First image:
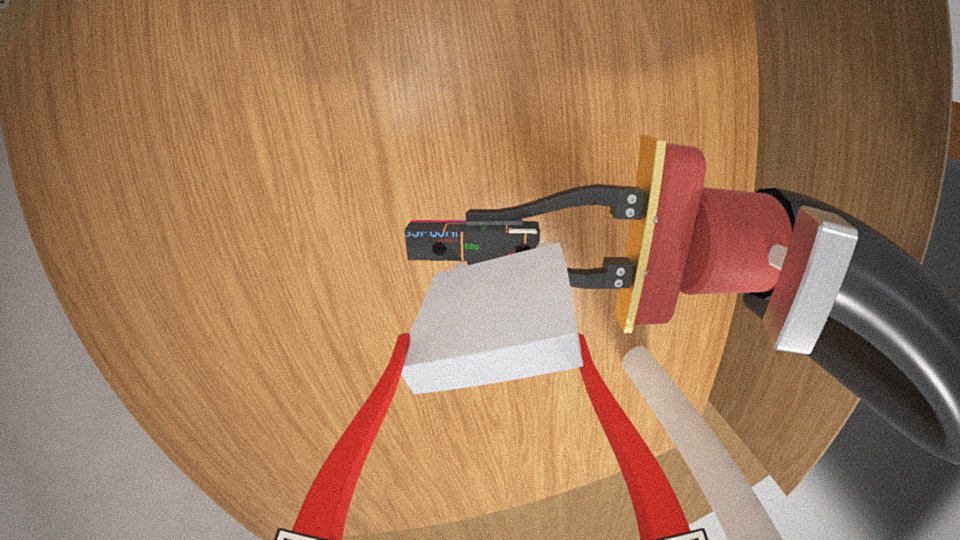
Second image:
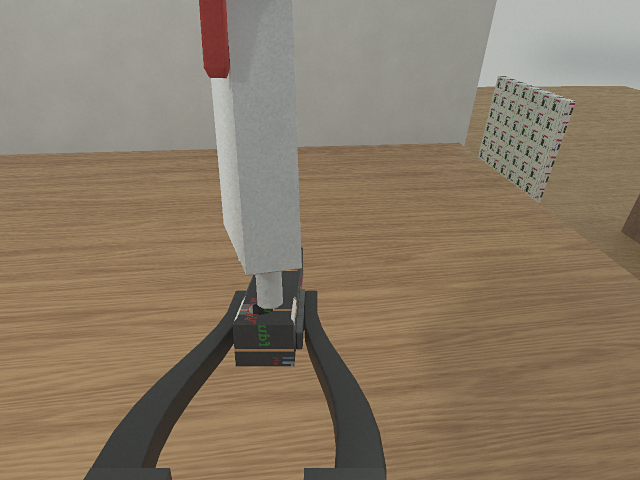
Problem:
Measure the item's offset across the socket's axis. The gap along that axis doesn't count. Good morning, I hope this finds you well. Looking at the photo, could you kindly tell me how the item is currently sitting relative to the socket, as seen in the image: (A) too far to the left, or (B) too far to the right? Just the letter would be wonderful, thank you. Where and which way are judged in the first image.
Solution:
B
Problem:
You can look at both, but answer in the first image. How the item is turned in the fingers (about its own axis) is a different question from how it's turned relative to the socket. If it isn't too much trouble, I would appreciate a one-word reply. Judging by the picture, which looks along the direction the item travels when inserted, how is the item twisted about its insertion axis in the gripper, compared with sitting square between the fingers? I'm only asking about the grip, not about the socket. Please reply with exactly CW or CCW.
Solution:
CCW
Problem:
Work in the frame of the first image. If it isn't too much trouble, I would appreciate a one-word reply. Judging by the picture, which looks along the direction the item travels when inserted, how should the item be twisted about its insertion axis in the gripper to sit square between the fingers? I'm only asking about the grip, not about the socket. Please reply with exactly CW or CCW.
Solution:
CW
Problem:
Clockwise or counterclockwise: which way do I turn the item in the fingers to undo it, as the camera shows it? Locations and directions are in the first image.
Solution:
clockwise
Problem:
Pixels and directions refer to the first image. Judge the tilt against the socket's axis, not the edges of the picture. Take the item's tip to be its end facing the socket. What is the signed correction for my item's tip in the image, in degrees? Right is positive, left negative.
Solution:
-2.4°
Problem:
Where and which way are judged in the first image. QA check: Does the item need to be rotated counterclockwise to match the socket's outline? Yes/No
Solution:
No
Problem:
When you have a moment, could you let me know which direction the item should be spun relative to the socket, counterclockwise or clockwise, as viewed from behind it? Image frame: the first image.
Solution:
Clockwise
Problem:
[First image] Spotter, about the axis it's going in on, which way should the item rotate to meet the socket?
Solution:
Clockwise
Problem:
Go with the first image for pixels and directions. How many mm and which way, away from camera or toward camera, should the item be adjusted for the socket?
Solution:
2 mm toward the camera.
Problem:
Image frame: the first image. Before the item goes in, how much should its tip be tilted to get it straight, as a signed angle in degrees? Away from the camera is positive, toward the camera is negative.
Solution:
+1.5°
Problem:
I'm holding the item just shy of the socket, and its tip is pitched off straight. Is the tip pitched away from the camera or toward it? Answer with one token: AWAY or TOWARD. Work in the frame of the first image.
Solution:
TOWARD
